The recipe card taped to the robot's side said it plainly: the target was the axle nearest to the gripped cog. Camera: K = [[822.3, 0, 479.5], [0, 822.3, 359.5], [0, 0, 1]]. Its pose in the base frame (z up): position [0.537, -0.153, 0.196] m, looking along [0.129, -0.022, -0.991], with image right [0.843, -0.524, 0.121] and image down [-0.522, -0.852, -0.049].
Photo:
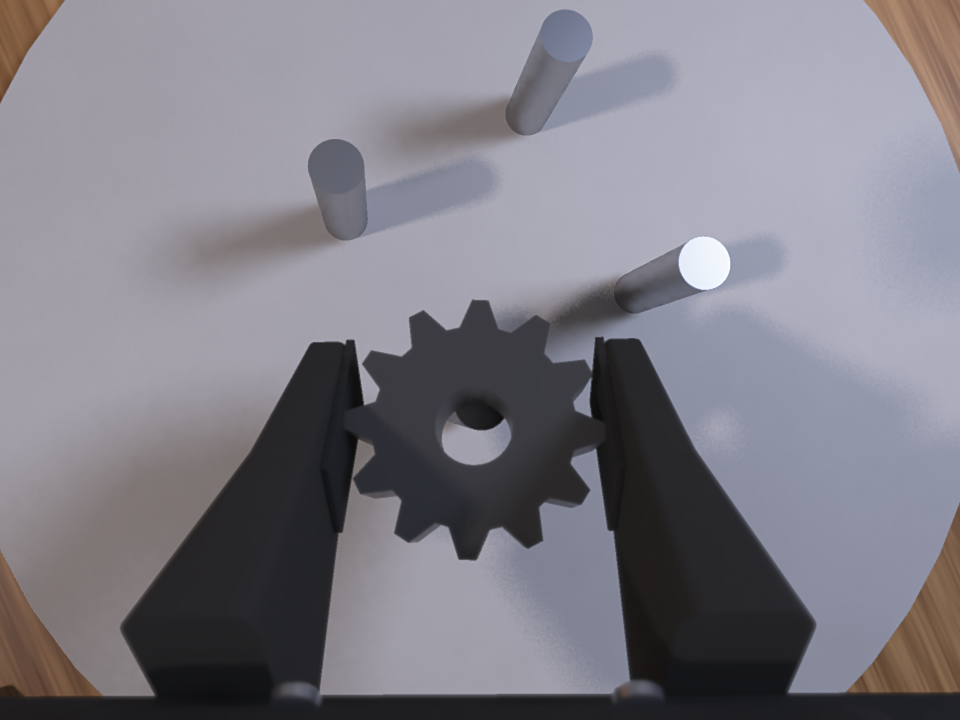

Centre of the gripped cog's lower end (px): (476, 438)
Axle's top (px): (481, 402)
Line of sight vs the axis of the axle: 7.1°
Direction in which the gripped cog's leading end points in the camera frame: [0.02, 0.21, 0.98]
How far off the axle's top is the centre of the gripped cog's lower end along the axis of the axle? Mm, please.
Unclear when looking along the axis: about 5 to 21 mm. A look from the side would help.
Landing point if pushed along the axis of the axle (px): (471, 436)
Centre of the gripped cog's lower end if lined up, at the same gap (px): (486, 402)
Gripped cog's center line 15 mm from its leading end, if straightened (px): (487, 442)
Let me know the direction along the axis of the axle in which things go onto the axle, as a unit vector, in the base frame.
[0.00, 0.00, -1.00]
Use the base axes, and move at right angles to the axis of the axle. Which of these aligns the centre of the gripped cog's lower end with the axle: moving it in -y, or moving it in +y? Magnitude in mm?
+y, 4 mm
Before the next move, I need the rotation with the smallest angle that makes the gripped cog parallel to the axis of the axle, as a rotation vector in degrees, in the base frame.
[12, 2, 0]
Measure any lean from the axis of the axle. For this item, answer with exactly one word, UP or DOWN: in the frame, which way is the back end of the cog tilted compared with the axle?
UP
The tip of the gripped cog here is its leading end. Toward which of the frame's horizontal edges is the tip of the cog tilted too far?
Toward the bottom edge
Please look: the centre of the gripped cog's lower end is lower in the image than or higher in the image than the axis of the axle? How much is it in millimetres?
Lower, 6 mm
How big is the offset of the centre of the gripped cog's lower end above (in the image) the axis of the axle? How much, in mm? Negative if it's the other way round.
-6
